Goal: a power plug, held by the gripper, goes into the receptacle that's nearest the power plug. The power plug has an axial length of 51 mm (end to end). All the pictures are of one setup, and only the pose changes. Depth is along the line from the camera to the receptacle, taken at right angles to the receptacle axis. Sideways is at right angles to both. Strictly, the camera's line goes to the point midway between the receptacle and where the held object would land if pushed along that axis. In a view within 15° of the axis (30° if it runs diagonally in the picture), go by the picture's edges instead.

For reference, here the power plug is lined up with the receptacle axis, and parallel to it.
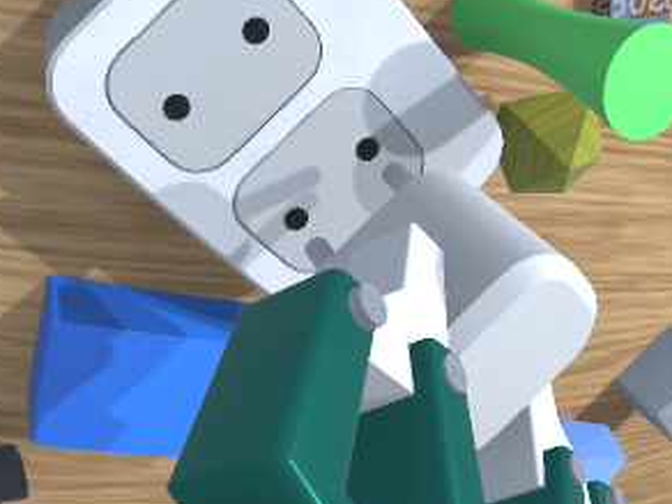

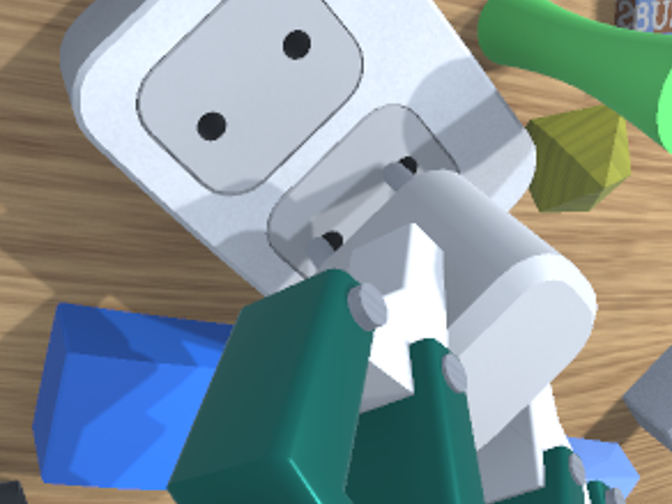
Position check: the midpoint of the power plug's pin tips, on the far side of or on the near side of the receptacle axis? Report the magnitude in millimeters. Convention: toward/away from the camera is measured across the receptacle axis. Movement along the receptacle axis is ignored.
near side, 2.6 mm
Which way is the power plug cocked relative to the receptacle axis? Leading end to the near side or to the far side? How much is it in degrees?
far side, 1.6°
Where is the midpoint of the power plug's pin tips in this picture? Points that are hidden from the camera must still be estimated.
(353,209)
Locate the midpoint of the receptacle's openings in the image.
(368,206)
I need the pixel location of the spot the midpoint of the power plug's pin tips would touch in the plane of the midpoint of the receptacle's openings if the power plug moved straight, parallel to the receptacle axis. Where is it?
(351,206)
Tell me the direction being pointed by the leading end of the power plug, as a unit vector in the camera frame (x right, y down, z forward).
[-0.40, -0.26, 0.88]

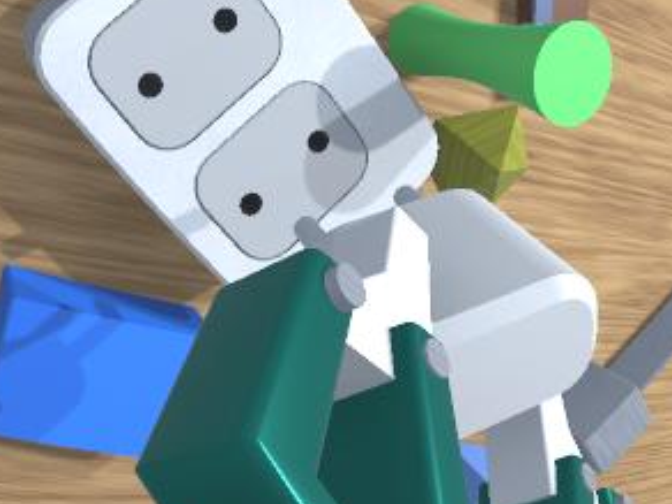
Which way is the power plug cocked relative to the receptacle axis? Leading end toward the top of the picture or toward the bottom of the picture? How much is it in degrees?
up, 6.8°
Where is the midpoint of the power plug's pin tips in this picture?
(354,210)
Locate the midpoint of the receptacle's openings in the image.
(284,172)
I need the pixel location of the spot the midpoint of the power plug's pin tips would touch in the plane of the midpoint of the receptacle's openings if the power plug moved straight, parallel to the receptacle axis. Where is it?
(293,171)
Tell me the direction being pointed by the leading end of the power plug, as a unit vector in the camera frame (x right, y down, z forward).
[-0.40, -0.26, 0.88]

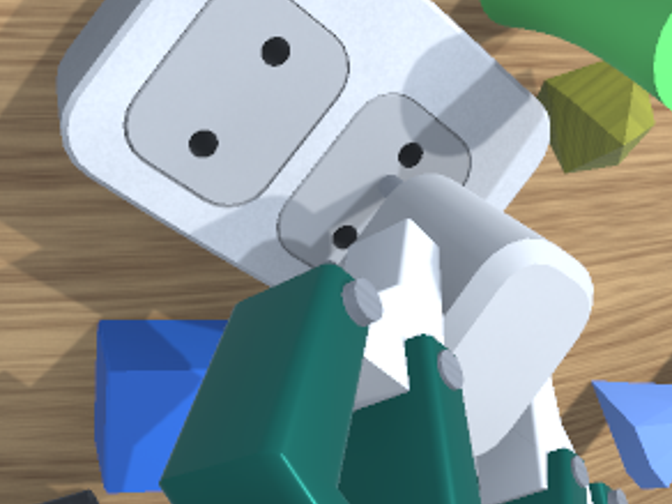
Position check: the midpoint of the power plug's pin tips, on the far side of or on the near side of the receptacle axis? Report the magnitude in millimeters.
far side, 1.5 mm
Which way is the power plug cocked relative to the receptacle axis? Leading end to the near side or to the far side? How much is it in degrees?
far side, 5.1°
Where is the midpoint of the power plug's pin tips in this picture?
(357,228)
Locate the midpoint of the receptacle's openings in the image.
(377,196)
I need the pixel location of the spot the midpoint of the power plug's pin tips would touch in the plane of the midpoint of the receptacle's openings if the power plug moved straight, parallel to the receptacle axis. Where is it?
(355,225)
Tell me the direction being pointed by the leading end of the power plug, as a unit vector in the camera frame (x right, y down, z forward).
[-0.39, -0.16, 0.91]
